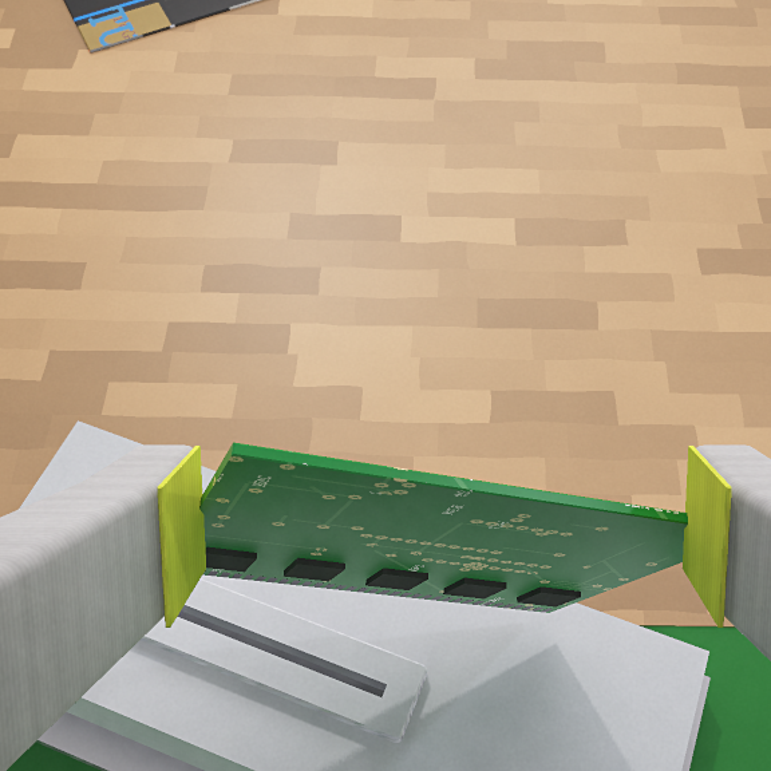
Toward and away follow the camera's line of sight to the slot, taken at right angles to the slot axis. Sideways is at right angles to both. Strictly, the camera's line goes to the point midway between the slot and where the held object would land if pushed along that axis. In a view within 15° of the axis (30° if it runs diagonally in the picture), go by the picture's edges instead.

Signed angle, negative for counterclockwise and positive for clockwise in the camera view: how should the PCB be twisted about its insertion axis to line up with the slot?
21°
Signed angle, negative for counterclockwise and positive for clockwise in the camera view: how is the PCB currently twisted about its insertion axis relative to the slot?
-21°
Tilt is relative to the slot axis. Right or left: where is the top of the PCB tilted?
right
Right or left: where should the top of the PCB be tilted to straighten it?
left
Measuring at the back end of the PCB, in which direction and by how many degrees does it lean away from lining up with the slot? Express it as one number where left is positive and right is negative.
-16°
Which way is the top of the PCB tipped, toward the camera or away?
toward
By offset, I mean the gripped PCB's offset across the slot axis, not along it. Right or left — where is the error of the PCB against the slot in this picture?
Right
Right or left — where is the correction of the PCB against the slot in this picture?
Left
